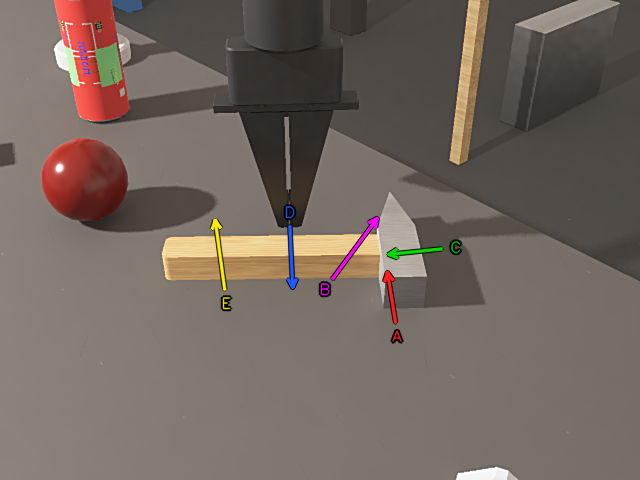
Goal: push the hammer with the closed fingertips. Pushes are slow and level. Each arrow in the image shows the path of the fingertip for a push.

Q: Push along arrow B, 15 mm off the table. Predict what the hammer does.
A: It slides, and turns clockwise by about 65° (seen from above).
